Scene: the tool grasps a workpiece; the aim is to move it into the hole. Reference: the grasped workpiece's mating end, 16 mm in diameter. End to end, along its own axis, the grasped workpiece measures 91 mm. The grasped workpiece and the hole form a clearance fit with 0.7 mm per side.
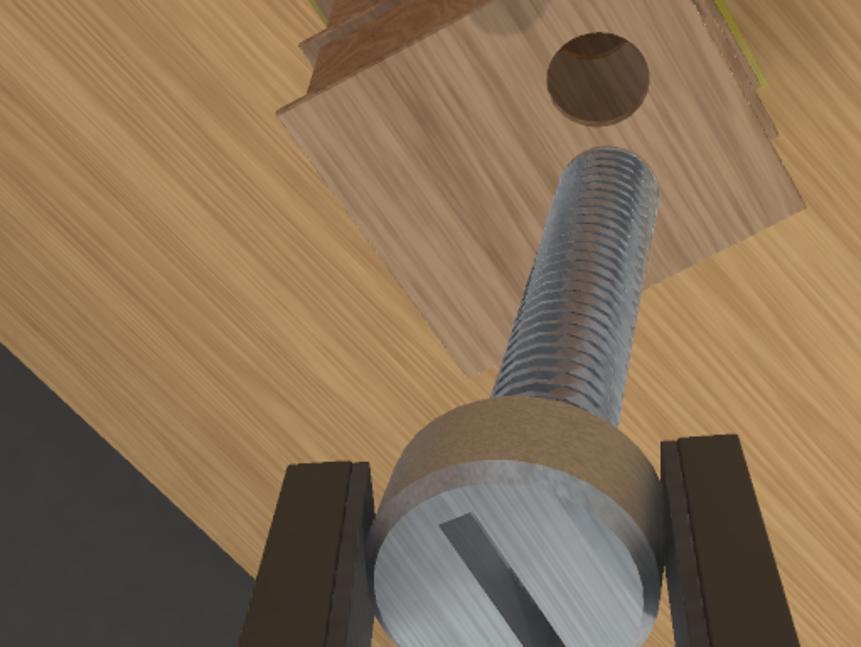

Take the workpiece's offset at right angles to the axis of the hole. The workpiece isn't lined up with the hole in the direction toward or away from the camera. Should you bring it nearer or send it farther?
Nearer
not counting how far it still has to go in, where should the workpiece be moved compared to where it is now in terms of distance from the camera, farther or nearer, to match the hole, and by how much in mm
nearer, 7.8 mm
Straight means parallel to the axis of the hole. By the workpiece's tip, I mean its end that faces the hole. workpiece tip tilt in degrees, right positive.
10
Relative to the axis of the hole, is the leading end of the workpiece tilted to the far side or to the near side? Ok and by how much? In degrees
far side, 2 degrees
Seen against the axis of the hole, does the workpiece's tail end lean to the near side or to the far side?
near side
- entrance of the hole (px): (598, 80)
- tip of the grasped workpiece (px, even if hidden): (609, 189)
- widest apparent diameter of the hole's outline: 103 px
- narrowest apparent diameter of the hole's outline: 94 px
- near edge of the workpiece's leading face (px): (604, 147)
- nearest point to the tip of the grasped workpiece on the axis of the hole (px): (606, 144)
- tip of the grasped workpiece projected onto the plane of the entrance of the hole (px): (601, 121)
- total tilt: 10 degrees
